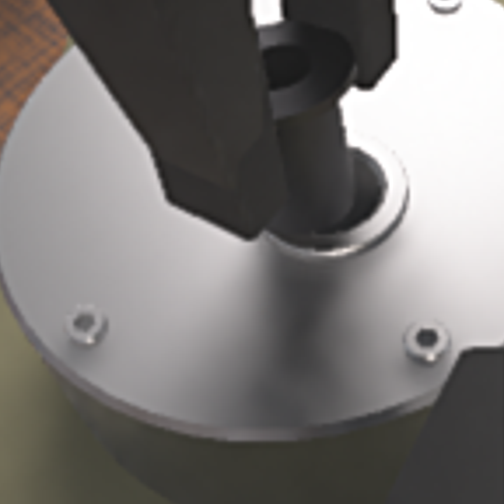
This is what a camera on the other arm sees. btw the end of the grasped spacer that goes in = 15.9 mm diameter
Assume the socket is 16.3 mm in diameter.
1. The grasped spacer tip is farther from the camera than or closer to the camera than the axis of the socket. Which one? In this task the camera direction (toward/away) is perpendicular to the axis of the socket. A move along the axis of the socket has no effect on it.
closer

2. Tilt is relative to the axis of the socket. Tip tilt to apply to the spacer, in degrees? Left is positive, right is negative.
+2°

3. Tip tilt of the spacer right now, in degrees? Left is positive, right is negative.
-2°

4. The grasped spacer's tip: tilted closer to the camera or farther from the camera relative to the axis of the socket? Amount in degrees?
7° closer

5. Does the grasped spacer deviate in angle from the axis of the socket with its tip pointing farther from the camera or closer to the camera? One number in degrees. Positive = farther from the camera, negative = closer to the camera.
-7
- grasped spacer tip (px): [304, 196]
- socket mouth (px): [328, 187]
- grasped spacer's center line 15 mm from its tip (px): [287, 121]
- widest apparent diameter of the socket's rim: 104 px
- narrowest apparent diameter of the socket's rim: 81 px
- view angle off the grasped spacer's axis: 46°
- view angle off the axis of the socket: 39°
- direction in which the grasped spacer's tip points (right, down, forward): [0.02, 0.70, 0.71]
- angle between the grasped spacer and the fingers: 7°
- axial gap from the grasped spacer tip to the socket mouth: 3 mm
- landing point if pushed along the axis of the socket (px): [306, 208]
